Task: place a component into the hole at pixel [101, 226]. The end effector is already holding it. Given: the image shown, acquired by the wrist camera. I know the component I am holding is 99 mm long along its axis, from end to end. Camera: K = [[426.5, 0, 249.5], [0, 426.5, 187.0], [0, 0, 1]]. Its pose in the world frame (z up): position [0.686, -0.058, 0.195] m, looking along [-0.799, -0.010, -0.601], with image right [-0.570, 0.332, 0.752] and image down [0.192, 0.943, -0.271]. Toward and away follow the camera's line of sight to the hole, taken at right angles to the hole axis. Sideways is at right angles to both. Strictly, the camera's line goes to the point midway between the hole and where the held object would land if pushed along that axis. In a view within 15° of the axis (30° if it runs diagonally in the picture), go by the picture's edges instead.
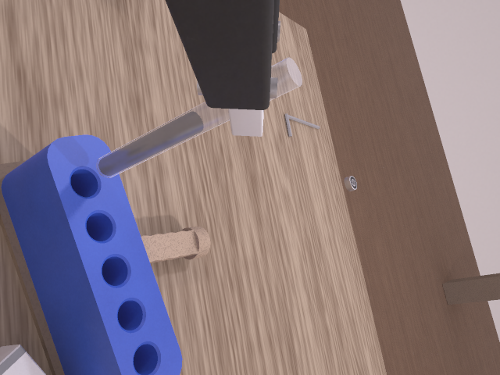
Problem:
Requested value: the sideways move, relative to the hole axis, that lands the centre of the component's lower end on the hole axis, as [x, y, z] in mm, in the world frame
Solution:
[5.9, 24.1, 0.0]

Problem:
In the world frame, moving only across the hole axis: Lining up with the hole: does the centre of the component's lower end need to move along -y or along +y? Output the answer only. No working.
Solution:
+y

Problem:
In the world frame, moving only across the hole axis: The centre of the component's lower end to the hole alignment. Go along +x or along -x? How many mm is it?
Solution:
+x, 6 mm

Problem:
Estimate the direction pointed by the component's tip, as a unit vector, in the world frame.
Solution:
[0.10, 0.01, -0.99]

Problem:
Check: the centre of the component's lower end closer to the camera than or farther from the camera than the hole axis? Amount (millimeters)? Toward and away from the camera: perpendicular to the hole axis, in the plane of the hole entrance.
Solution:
Farther, 10 mm

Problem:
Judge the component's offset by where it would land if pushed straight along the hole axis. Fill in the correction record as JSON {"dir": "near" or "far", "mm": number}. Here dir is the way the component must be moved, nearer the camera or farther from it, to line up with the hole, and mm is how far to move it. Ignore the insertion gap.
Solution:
{"dir": "near", "mm": 10}

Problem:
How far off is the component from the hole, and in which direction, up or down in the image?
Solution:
23 mm up

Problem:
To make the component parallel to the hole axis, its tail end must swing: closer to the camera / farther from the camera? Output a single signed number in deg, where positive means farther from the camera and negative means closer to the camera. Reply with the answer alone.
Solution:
-6

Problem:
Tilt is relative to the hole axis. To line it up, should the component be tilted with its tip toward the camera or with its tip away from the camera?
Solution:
Tilt it 6° with its tip away from the camera.

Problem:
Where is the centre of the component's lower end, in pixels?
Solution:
(104, 168)

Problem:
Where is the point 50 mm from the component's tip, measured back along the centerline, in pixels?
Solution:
(185, 126)

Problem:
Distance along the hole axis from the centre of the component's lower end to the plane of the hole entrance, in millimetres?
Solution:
8 mm

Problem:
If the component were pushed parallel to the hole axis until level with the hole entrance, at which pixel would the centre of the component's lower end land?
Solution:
(94, 173)

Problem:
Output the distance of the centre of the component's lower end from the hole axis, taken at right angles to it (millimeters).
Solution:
25 mm
